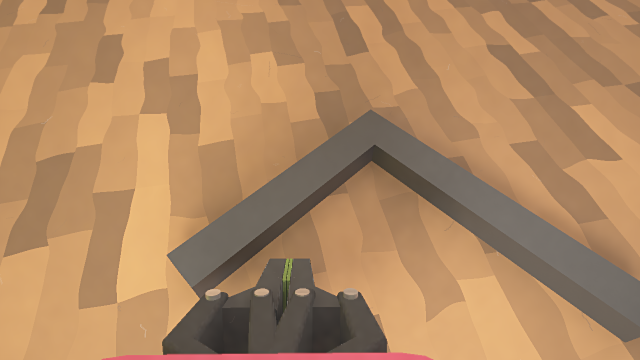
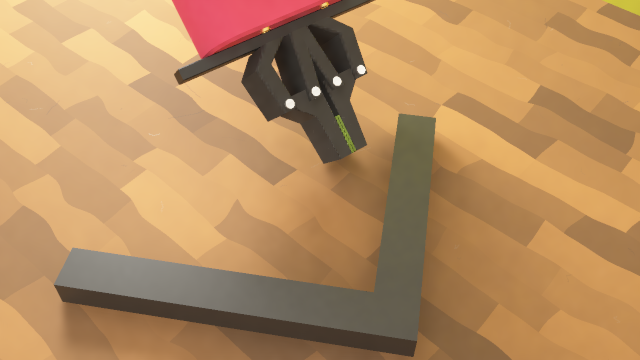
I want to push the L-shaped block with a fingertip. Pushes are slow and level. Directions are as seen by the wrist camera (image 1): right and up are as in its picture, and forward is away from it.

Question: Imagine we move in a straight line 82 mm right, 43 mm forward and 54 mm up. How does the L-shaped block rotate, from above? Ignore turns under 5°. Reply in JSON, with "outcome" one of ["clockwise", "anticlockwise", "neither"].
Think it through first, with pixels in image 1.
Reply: The push goes from (290, 282) to (451, 158).
In image 1, it goes mostly right.
The center of mass is at (394, 203).
The push's line passes through the center of mass.
Pushing right, through the center of mass, slides it with almost no turn.
Answer: {"outcome": "neither"}
